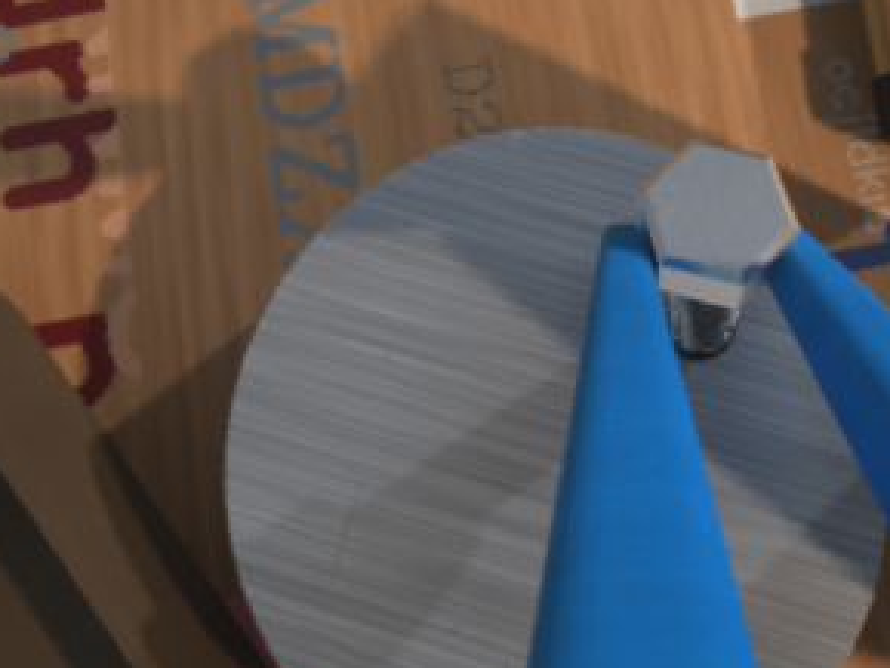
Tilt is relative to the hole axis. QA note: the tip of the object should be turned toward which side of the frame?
Left
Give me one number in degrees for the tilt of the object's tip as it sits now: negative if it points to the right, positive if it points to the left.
-2°
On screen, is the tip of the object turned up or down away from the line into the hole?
down
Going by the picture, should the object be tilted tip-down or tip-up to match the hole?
tip-up
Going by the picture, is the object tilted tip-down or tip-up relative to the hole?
tip-down
